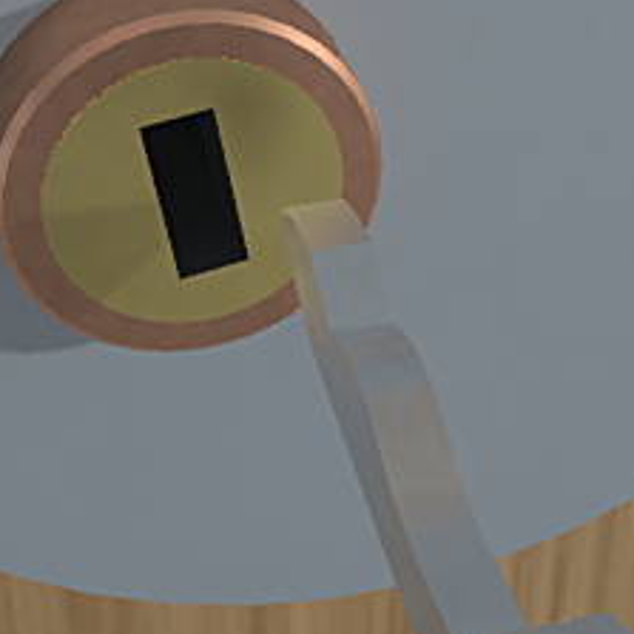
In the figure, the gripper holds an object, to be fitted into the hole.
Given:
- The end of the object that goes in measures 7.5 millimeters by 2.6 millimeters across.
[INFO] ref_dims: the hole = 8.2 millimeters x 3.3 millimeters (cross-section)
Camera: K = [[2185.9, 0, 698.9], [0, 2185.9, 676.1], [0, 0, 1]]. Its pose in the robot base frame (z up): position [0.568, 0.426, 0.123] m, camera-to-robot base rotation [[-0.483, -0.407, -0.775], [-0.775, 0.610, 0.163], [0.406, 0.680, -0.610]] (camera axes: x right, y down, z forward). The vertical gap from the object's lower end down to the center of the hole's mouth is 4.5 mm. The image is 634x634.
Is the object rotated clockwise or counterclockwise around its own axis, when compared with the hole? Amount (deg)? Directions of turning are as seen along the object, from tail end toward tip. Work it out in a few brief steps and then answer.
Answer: Across its tip, its midline runs from (285, 230) to (344, 220)
Matched to the hole, that would run from (285, 232) to (343, 218)
So it's rolled about 4° clockwise
Answer: Clockwise, 4 degrees

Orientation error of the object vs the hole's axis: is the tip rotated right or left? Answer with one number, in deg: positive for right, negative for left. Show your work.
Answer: Tip at (314, 225)
20 mm back along its center line: (427, 519)
If it were straight, that would be at (472, 518)
The difference has a component of 41.7 px left
At about 26.63 px/mm, that's 41.7 / 26.63 = 1.6 mm
Its tail end leans asin(1.6 / 20) = 5° that way, so its tip points right
Answer: +5

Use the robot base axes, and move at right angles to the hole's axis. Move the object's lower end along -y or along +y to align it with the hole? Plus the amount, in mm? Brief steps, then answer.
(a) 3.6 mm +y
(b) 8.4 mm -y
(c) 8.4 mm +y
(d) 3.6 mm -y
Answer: Move right ≈ -4.0 mm, along [-0.31, -0.95, 0.00]
Move farther from the camera ≈ -0.8 mm, along [-0.95, 0.31, 0.00]
y: -4.0 × -0.95 + -0.8 × 0.31 = 3.6 mm
Answer: a

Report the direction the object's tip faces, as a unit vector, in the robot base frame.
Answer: [-0.07, -0.06, -1.00]

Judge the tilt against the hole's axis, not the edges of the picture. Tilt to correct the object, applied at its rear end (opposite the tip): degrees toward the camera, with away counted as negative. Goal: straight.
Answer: -3°

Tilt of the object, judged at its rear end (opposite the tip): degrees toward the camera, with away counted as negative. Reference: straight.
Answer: 3°

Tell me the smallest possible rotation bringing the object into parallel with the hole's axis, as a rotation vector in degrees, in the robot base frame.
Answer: [3, -4, 0]
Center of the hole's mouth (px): (195, 195)
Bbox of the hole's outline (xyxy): [138, 106, 249, 279]
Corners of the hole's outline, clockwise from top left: (138, 127), (213, 106), (249, 259), (179, 279)
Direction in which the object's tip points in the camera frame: [-0.32, -0.69, 0.65]
